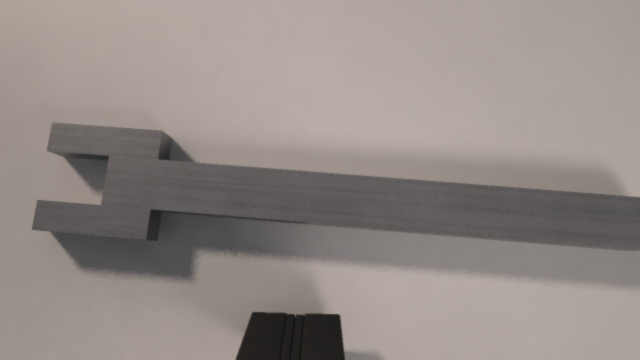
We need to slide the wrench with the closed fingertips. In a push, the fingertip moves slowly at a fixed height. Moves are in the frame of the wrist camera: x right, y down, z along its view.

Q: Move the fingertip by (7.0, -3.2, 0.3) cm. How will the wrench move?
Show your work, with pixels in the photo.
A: The push goes from (296, 329) to (558, 207).
In the photo, it goes mostly right.
The center of mass is at (312, 198).
The push's line passes below the center of mass.
Pushing right, below the center of mass, turns it counterclockwise.
Answer: It slides, and turns counterclockwise by about 10° (seen from above).

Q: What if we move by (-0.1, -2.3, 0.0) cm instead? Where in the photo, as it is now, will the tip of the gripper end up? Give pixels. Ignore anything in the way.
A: (294, 243)

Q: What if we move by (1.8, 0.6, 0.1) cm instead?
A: (364, 350)
